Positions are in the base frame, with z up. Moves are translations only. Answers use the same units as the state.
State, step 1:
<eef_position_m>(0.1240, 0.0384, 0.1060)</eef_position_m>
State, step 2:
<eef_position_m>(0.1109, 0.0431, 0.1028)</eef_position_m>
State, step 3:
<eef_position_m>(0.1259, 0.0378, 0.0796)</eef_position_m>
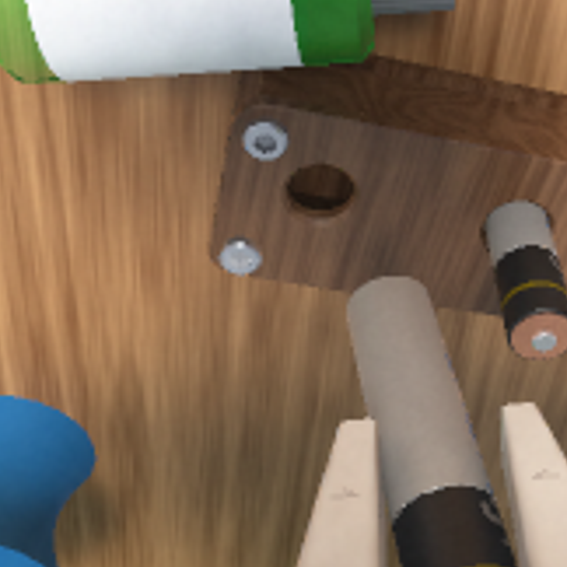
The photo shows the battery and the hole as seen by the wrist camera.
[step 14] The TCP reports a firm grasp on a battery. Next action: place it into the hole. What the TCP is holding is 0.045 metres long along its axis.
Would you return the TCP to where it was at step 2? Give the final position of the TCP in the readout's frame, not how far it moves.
(0.1109, 0.0431, 0.1028)
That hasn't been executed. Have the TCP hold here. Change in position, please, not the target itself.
(0.0000, 0.0000, 0.0000)
